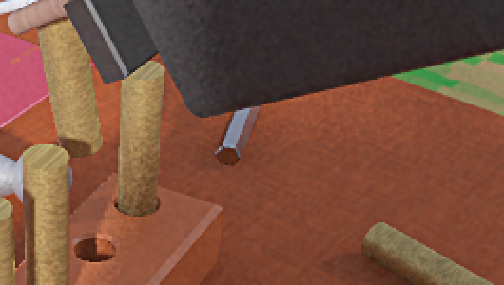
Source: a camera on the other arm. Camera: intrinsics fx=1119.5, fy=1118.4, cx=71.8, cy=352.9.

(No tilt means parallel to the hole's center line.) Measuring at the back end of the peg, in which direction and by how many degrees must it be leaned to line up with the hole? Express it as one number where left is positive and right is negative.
-8°
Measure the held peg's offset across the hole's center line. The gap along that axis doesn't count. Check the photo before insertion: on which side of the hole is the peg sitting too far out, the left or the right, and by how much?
The left, 3.7 mm
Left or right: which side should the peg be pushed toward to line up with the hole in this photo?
right
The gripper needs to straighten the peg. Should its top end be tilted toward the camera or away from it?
away
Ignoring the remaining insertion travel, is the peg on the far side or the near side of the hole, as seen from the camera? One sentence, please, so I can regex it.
It is on the far side.
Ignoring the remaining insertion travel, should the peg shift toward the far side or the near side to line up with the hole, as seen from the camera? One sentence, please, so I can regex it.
It should shift toward the near side.
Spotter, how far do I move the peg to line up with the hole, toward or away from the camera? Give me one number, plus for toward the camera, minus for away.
+5.4 mm
